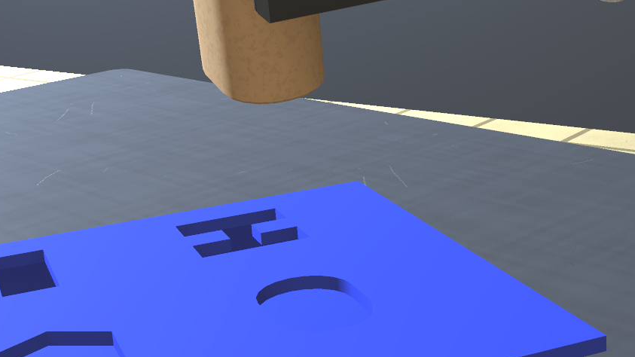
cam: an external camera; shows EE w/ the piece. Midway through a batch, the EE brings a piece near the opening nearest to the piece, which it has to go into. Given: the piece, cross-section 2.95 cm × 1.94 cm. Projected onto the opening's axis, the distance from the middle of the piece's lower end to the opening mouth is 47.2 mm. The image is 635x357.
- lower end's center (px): (262, 74)
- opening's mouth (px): (314, 302)
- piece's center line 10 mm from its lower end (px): (257, 24)
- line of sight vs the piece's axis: 68°
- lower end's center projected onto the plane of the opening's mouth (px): (283, 306)
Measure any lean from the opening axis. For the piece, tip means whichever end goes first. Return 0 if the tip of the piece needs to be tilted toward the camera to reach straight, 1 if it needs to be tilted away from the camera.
0
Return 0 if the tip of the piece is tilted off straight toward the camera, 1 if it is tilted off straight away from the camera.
1
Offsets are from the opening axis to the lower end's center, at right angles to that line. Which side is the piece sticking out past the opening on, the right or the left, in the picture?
left
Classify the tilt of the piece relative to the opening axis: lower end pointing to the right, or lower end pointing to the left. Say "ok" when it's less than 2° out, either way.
ok
